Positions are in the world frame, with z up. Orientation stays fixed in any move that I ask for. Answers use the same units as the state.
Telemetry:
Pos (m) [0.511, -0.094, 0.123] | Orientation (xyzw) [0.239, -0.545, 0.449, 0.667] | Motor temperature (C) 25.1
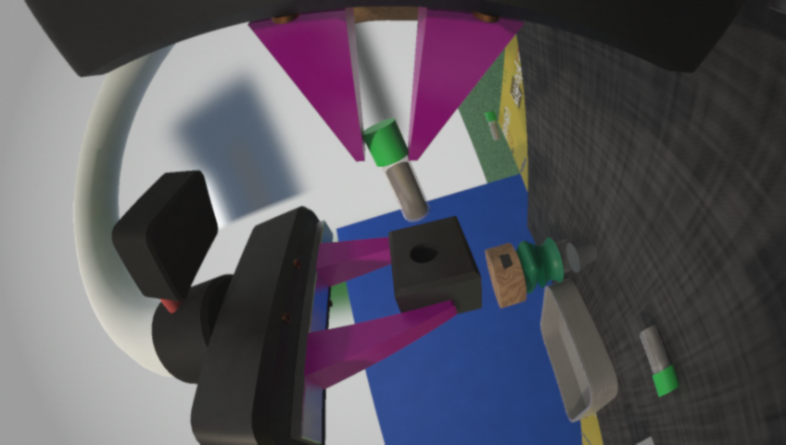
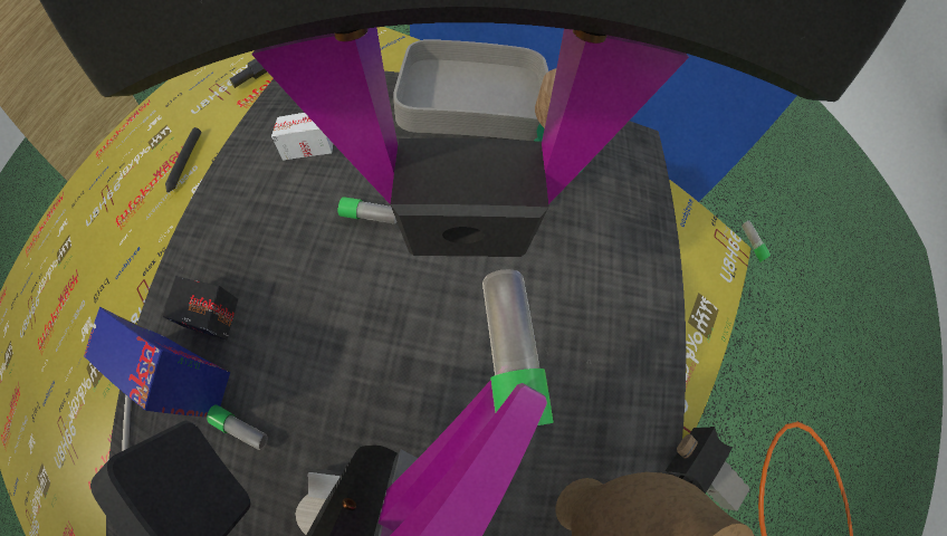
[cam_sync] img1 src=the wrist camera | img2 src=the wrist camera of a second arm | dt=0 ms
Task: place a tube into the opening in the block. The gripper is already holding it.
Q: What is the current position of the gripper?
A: [0.511, -0.094, 0.123]
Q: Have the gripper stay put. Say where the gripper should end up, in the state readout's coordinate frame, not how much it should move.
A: [0.511, -0.094, 0.123]
